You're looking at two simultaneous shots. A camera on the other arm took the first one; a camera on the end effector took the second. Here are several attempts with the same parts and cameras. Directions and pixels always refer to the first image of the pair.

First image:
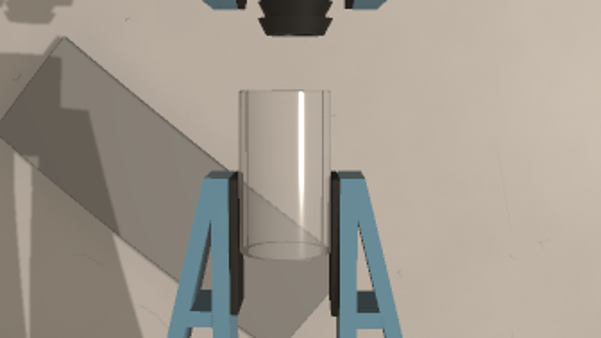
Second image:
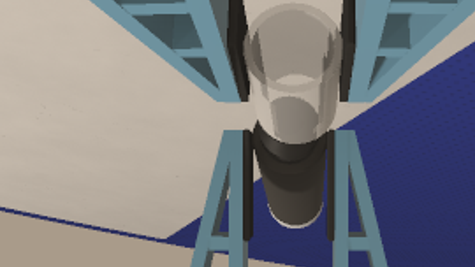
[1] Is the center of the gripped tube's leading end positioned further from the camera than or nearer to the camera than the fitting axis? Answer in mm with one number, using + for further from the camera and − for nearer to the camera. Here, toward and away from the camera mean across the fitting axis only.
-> -0.1

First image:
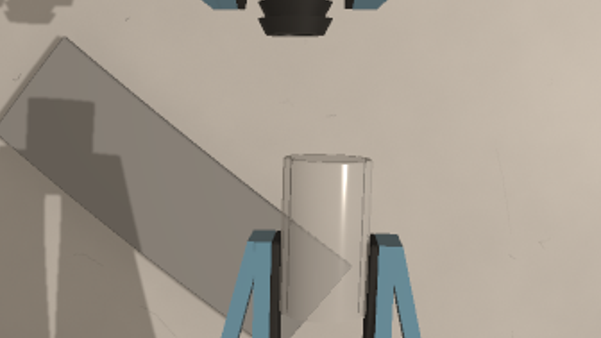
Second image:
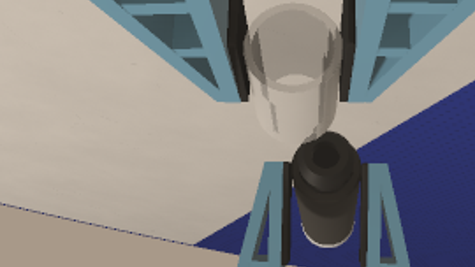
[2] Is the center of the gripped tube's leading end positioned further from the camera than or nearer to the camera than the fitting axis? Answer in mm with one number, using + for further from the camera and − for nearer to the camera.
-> 4.4
